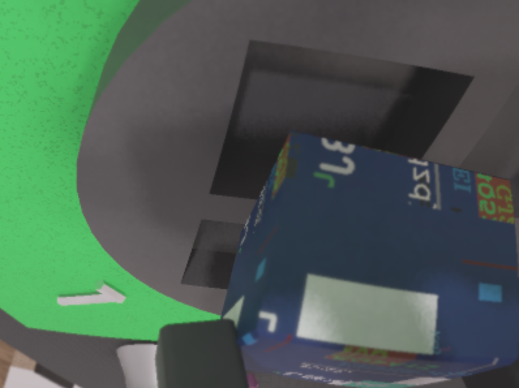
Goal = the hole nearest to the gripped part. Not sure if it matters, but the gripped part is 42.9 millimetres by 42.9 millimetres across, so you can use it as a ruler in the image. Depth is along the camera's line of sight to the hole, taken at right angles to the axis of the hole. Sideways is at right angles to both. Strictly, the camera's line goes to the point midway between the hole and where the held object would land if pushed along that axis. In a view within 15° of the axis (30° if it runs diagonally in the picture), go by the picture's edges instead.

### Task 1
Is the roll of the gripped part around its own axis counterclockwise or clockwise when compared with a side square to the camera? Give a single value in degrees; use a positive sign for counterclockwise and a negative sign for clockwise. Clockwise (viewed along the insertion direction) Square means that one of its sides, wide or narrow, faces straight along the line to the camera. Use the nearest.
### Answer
-23
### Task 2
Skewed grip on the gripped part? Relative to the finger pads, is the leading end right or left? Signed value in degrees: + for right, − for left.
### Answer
21
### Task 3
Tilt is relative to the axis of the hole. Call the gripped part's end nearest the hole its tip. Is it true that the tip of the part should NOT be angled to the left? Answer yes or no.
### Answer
no
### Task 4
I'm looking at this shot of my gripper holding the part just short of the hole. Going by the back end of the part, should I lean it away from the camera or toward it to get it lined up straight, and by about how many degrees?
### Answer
Toward the camera, 3°
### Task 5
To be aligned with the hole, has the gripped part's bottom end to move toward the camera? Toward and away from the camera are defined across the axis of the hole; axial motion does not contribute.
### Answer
yes
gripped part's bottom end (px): (362, 210)
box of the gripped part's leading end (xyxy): [245, 130, 503, 259]
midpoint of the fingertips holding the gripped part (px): (348, 316)
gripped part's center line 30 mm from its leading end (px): (344, 361)
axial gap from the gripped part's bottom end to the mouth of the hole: 12.2 mm
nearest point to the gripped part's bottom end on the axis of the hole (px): (341, 194)
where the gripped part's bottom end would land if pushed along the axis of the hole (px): (354, 161)
